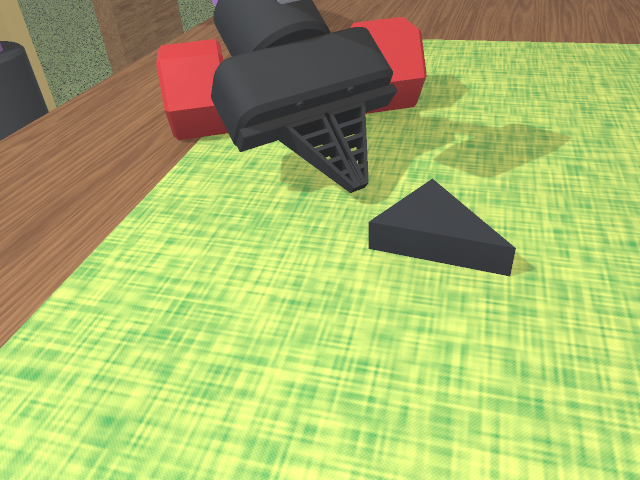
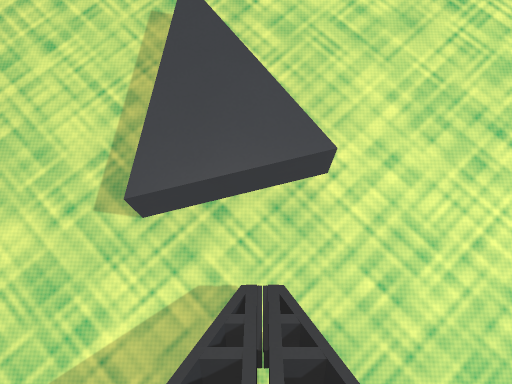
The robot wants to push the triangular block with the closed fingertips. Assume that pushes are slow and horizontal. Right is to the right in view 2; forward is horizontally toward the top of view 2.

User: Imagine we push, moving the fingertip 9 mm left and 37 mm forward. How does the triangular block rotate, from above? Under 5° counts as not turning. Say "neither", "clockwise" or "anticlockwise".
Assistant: neither

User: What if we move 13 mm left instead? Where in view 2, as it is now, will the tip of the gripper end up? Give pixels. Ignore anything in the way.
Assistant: (208, 294)
